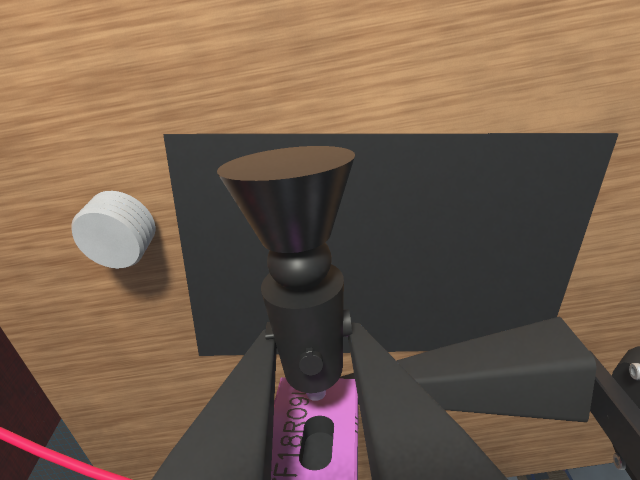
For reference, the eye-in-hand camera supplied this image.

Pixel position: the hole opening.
(317, 440)
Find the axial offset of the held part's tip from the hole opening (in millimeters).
8.5
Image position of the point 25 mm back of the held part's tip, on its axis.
(306, 314)
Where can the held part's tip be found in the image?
(315, 384)
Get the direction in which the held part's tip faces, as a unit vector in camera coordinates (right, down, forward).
[0.10, 0.93, 0.34]
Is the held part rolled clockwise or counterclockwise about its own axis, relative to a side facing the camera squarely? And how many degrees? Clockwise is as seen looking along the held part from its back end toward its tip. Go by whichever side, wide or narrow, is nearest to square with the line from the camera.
2° clockwise
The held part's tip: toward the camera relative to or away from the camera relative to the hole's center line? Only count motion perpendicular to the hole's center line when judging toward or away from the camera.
away
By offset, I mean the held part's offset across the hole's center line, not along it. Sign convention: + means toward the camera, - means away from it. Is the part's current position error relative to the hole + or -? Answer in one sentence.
The error is -.
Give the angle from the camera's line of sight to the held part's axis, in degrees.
53
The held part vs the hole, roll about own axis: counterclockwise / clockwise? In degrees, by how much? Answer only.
8° counterclockwise
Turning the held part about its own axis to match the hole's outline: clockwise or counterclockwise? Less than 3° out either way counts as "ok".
clockwise
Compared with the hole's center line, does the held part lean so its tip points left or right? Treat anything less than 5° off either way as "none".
none
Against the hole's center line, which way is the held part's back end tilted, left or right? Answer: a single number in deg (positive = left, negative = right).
4
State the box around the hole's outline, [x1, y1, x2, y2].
[299, 415, 334, 470]
